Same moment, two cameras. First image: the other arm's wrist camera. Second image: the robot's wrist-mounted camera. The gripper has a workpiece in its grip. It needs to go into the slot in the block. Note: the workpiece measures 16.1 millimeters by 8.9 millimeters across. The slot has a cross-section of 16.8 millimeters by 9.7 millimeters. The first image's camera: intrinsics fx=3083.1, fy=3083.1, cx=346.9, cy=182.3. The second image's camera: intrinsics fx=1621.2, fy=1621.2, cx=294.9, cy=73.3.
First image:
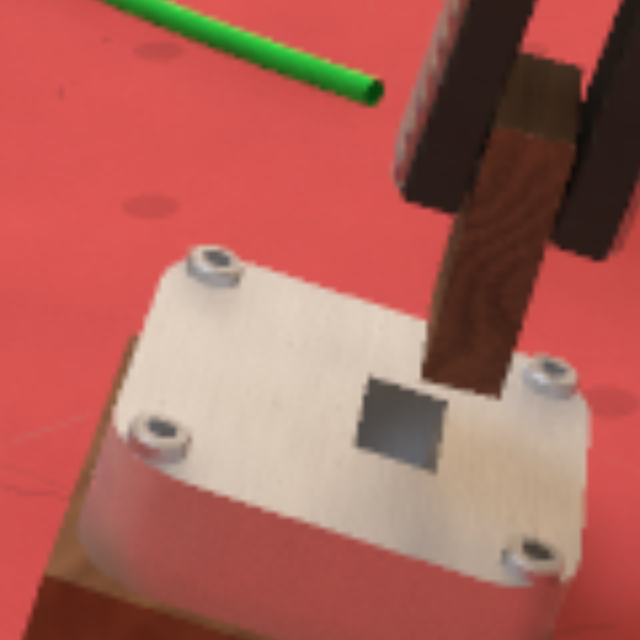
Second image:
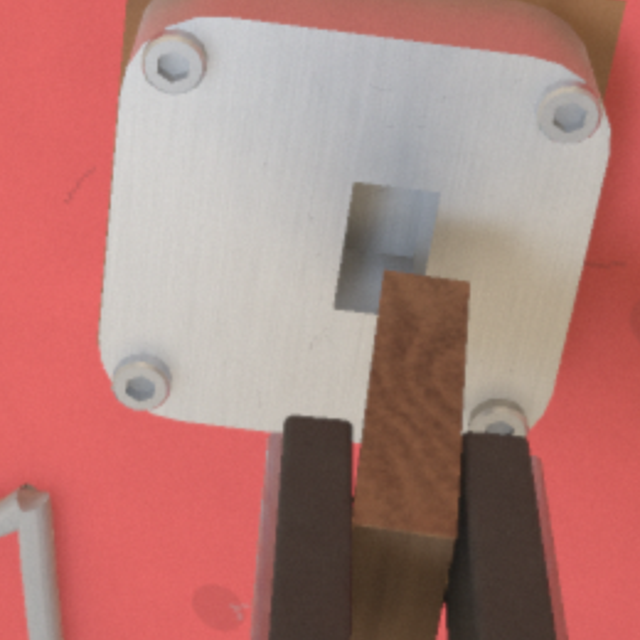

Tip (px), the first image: [464, 347]
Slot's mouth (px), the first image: [401, 423]
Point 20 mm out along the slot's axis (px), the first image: [457, 274]
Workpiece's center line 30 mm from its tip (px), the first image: [530, 125]
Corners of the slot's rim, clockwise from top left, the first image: [368, 375], [447, 401], [436, 473], [353, 446]
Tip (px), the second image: [418, 332]
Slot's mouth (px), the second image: [385, 252]
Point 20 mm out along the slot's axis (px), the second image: [388, 357]
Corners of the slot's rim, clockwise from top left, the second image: [353, 181], [440, 192], [416, 319], [332, 309]
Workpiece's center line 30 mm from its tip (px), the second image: [396, 557]
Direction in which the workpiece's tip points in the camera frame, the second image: [0.13, -0.54, 0.83]
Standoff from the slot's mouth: 12.6 mm
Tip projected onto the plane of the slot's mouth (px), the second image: [414, 268]
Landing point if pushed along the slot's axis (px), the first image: [429, 440]

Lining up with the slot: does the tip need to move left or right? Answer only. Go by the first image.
Left

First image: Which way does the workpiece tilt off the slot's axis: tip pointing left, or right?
Right

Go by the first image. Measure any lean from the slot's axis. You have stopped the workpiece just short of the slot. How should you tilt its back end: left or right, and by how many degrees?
Right, 3°

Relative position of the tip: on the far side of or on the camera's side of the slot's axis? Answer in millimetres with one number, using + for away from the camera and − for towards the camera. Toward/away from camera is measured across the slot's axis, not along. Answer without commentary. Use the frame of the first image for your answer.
-1.4

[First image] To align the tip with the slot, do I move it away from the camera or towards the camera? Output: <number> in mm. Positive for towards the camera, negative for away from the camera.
-1.4

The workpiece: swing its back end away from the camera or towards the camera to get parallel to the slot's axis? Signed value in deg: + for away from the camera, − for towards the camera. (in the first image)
9

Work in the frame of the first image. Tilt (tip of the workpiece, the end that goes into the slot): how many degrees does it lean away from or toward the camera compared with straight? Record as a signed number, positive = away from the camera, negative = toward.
9°

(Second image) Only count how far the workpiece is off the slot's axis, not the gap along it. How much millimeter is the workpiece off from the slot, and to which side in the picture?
3.1 mm to the right

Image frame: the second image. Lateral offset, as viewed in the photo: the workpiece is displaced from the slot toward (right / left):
Right
